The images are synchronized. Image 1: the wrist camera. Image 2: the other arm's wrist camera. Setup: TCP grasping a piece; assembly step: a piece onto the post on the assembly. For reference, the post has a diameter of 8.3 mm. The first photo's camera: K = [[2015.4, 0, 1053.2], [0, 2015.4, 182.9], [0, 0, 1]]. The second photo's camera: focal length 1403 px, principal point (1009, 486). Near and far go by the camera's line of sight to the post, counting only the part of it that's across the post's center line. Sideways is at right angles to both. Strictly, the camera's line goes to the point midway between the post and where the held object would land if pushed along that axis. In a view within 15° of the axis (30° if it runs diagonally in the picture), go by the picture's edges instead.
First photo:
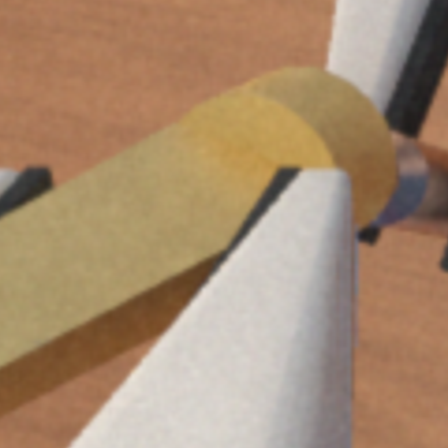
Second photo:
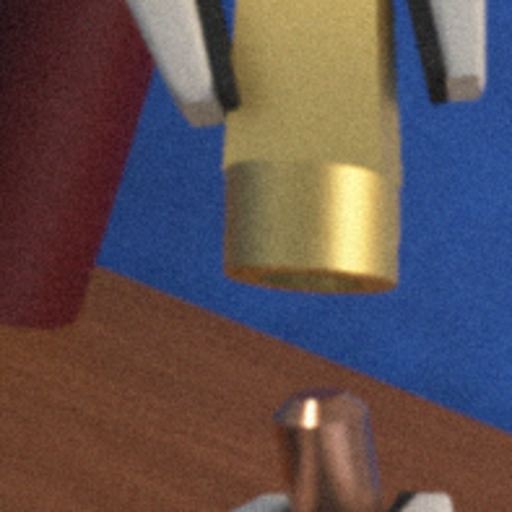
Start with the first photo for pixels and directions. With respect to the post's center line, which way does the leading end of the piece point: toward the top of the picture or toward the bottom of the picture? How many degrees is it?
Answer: Up, 22.4°
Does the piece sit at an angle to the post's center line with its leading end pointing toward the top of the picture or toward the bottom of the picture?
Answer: Up
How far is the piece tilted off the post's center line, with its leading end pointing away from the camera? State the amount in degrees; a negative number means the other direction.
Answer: -3.3
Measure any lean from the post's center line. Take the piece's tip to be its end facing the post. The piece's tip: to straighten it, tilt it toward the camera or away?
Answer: Away, by 3.3°.
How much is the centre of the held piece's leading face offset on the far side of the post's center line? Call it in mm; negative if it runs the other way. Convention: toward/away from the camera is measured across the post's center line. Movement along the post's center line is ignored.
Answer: 1.3
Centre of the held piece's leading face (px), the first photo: (314, 152)
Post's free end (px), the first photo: (373, 176)
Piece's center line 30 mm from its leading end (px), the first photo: (90, 271)
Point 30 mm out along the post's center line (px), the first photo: (231, 141)
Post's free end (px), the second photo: (317, 394)
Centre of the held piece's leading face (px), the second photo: (312, 282)
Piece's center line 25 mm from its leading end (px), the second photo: (317, 12)
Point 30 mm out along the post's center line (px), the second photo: (263, 66)
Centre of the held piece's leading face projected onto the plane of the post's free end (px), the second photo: (330, 396)
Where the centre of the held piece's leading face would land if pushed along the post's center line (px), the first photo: (360, 164)
